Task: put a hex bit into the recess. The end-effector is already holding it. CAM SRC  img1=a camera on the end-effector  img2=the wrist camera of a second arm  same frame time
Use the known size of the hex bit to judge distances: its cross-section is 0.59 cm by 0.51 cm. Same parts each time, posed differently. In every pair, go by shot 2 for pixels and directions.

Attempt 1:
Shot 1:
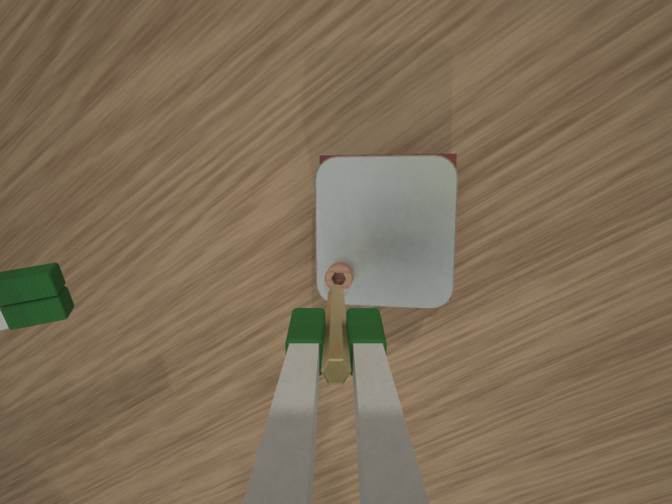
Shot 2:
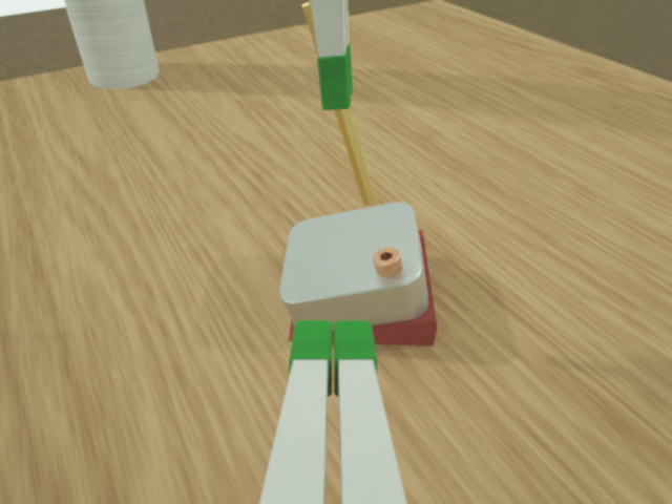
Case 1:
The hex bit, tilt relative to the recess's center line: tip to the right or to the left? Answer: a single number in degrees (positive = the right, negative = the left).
1
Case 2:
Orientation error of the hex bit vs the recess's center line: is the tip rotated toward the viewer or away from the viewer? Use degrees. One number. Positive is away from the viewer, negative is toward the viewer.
-8
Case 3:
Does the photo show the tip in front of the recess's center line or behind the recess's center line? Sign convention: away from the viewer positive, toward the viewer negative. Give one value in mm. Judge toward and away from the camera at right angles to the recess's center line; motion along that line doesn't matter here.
3.0
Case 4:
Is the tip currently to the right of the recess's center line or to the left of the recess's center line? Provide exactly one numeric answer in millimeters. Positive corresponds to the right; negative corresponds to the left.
-0.4
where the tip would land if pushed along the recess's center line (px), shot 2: (383, 251)
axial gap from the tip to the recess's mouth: 27.6 mm

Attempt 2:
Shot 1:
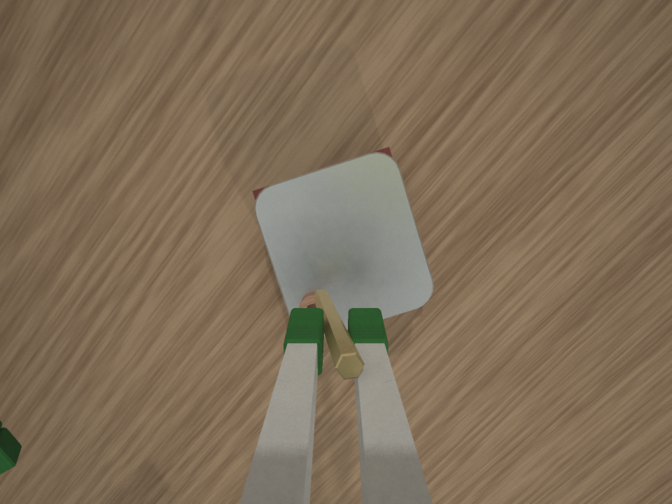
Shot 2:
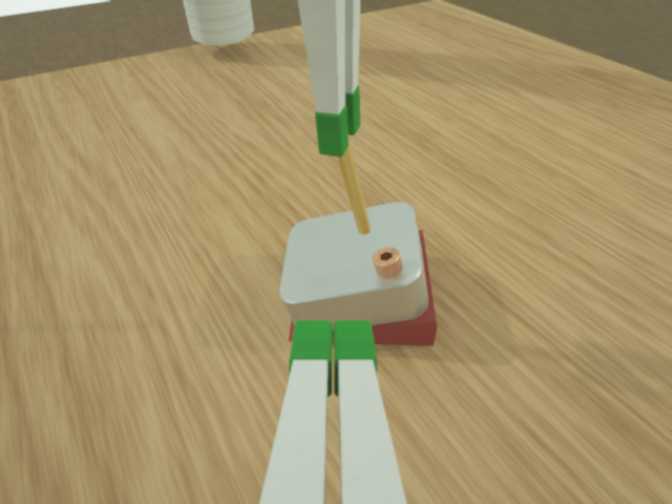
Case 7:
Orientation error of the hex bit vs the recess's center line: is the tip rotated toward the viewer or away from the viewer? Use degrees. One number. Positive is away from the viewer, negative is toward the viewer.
-6
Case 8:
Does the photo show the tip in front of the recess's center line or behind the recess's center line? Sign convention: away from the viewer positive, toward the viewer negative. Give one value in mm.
6.7
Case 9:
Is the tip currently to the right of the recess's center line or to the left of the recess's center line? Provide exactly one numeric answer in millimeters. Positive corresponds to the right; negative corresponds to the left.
-5.8
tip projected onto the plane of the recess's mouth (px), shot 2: (370, 249)
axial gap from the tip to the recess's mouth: 10.7 mm

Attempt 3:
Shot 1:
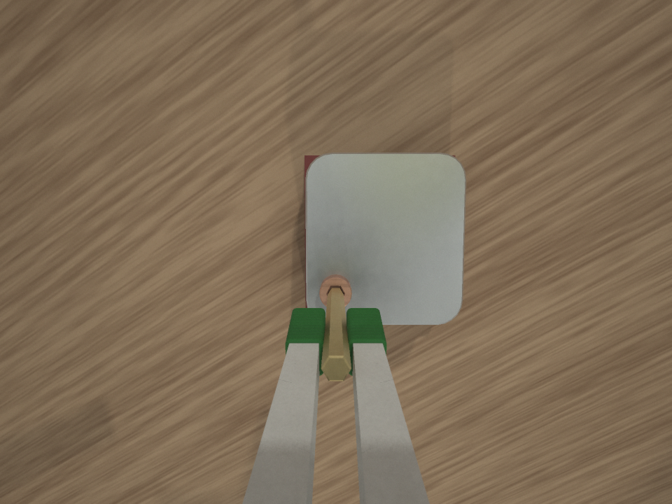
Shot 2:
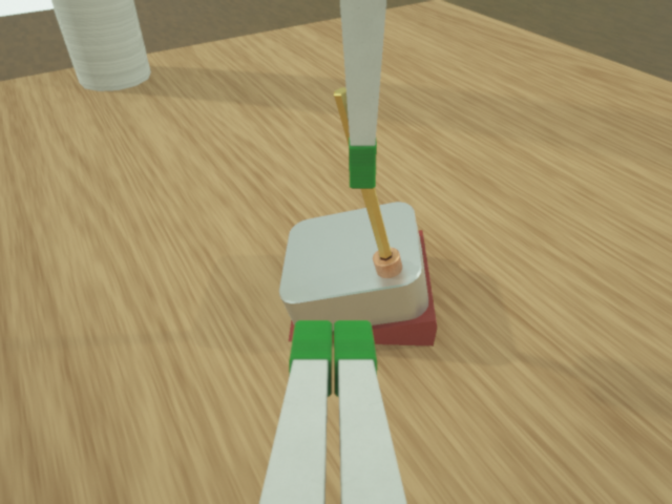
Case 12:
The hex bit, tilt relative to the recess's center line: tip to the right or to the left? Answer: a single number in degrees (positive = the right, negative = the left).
0
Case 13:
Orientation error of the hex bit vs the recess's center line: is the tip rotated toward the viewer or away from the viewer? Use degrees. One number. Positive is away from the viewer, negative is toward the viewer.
0
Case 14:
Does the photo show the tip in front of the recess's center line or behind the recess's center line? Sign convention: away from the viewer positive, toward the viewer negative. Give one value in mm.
0.0
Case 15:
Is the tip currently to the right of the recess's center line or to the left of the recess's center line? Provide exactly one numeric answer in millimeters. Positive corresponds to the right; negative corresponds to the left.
0.2
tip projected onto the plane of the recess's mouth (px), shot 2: (386, 255)
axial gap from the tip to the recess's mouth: 0.7 mm

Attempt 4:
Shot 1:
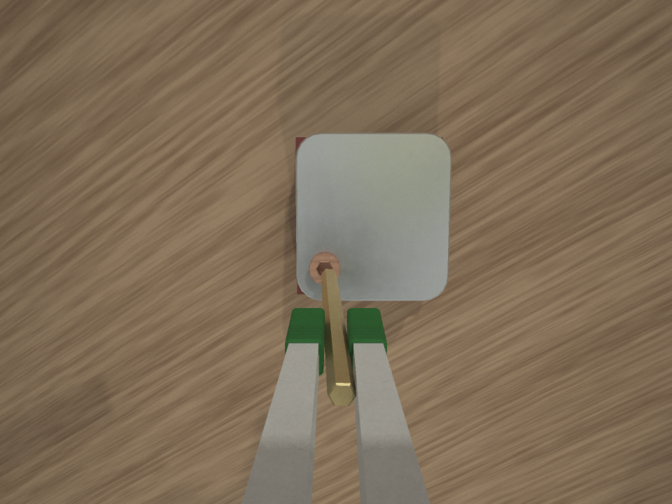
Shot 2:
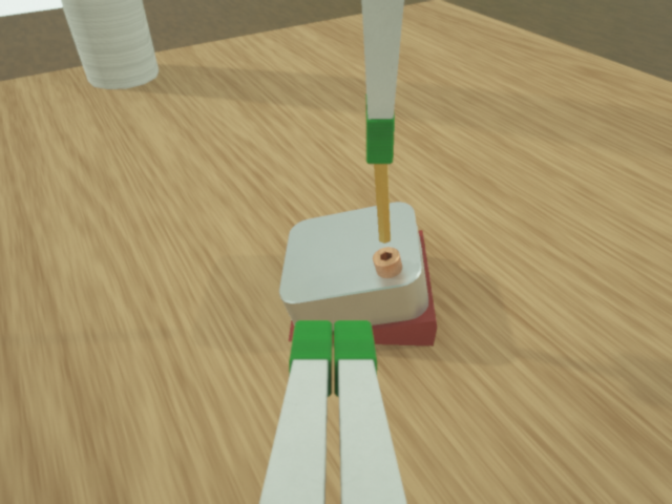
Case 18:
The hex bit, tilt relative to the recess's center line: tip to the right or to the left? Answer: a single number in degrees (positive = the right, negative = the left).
-9
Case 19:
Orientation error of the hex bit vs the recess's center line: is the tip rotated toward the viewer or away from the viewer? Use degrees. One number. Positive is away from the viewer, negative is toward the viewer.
-2
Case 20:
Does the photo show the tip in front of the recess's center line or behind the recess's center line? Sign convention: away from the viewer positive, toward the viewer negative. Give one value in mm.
1.6
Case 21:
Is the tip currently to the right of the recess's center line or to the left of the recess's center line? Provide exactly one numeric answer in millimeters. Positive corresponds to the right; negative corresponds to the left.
1.4
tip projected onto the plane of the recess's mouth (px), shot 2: (388, 252)
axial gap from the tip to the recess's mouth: 7.4 mm

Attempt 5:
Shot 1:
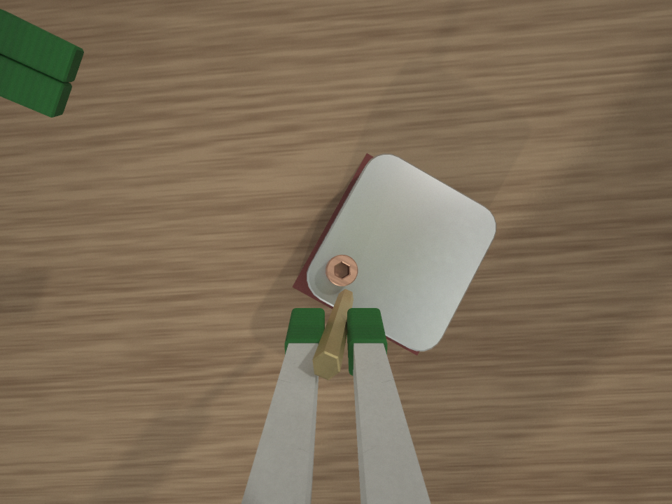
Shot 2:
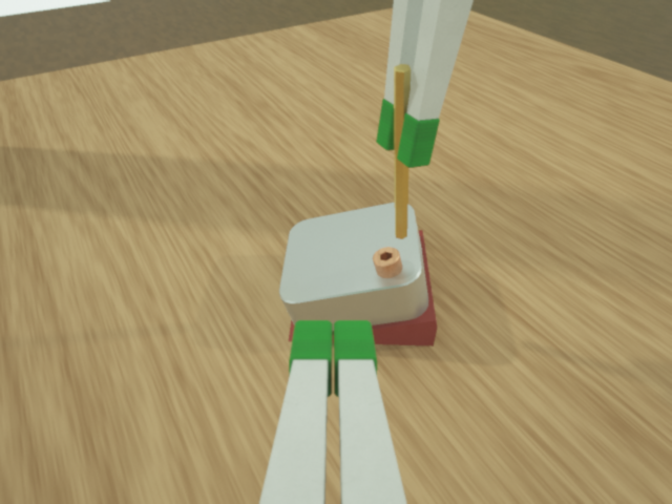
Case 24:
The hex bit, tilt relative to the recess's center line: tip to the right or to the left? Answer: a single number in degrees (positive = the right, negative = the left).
-10
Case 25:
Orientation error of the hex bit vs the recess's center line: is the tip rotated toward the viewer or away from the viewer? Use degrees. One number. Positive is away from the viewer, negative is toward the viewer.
6
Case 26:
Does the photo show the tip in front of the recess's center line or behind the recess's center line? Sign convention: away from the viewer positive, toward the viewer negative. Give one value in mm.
4.5
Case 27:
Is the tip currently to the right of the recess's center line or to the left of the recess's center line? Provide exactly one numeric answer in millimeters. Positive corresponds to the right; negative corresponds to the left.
8.6
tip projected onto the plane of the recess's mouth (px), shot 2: (403, 244)
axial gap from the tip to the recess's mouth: 5.2 mm

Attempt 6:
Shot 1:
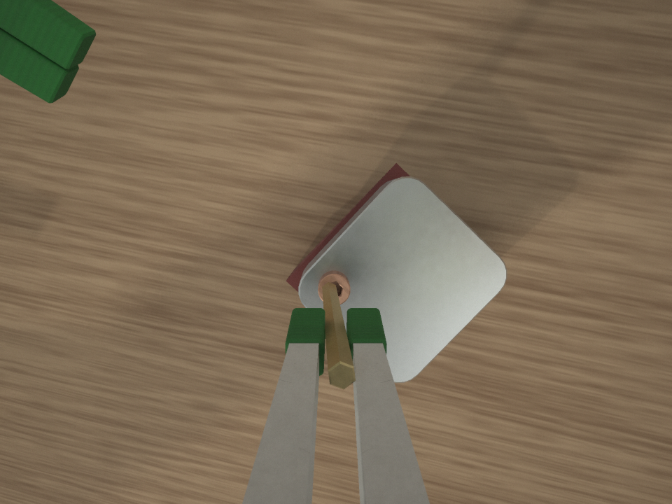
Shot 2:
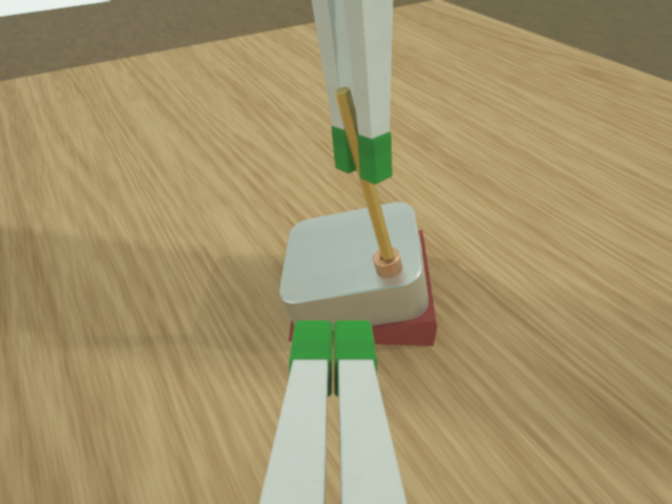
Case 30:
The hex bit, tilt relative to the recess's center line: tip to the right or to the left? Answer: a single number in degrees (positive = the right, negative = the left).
0
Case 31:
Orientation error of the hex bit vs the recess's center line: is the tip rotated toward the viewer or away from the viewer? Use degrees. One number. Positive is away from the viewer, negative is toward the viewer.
-2
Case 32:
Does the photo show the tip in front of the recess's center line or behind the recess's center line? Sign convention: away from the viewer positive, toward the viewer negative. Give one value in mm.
-1.7
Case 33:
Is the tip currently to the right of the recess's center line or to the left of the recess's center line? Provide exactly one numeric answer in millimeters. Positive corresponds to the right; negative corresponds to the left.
0.7
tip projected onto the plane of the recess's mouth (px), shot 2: (388, 257)
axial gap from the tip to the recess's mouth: 0.9 mm
